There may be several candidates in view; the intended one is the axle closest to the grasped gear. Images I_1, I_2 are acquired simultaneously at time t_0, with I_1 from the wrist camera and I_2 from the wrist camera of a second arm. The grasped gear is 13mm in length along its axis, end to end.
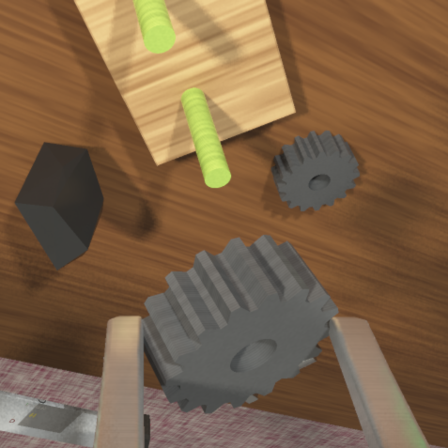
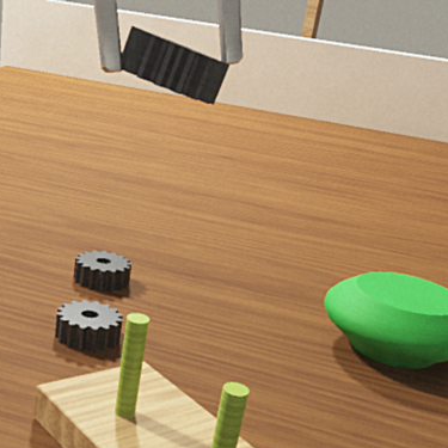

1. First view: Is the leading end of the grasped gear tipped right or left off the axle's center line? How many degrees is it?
left, 14°

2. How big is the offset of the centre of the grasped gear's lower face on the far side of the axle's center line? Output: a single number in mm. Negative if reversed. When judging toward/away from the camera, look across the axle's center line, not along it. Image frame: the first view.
+1.2

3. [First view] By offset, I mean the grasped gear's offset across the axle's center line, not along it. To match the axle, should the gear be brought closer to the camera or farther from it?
Closer

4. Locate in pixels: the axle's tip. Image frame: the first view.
(159, 39)

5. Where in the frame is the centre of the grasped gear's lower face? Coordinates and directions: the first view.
(220, 301)

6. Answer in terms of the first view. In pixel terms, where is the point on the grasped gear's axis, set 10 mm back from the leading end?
(244, 341)

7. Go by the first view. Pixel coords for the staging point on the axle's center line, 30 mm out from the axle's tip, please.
(180, 109)

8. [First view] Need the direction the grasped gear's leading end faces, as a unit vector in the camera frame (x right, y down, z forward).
[-0.37, -0.69, 0.62]

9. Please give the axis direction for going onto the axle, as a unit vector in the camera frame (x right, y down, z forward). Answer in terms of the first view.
[-0.13, -0.74, 0.66]

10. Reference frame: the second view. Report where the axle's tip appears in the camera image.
(138, 318)

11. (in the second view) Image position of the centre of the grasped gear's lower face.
(165, 85)

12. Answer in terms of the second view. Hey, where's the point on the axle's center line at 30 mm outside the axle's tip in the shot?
(148, 244)

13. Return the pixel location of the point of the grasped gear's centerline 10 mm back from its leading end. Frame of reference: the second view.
(176, 55)

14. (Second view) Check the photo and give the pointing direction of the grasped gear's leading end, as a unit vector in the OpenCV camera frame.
[-0.35, 0.87, 0.35]

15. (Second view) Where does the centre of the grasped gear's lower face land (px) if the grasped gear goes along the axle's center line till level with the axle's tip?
(133, 320)

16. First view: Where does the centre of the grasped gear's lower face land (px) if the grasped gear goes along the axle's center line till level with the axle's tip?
(150, 46)

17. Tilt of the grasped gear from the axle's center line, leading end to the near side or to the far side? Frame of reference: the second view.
near side

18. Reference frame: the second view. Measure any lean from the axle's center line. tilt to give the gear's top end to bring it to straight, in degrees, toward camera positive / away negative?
+5°
